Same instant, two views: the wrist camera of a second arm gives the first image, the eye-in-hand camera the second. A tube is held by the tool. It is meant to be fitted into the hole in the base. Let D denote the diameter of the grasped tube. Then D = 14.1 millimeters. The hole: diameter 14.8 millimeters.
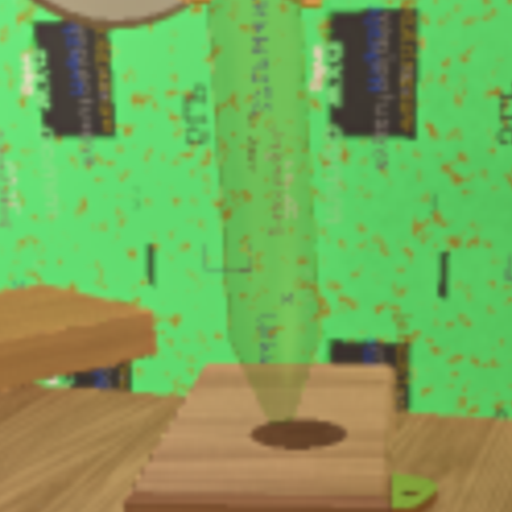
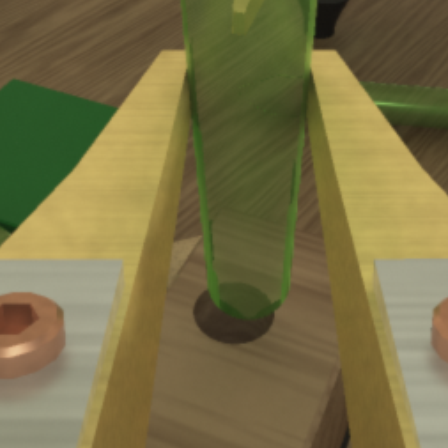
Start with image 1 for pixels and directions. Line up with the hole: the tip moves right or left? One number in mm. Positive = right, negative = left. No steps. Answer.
+2.7
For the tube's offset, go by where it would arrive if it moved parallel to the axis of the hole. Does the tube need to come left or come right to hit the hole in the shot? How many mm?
Right, 2.7 mm
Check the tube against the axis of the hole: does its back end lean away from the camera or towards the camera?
Away
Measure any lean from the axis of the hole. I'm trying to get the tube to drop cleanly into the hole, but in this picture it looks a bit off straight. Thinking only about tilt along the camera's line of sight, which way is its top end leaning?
Away from the camera
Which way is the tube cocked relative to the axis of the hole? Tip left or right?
Right
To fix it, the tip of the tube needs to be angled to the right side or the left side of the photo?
It needs to be angled to the left side.
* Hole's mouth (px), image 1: [299, 433]
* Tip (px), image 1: [280, 422]
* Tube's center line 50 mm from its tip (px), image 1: [259, 88]
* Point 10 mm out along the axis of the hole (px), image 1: [298, 369]
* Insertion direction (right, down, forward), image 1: [0.03, 0.93, 0.38]
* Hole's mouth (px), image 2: [233, 311]
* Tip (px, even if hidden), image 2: [248, 308]
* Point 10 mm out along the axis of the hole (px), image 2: [236, 272]
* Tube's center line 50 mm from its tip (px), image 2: [248, 165]
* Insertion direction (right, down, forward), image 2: [-0.06, 0.84, 0.55]
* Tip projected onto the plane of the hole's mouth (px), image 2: [248, 315]
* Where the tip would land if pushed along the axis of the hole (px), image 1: [281, 434]
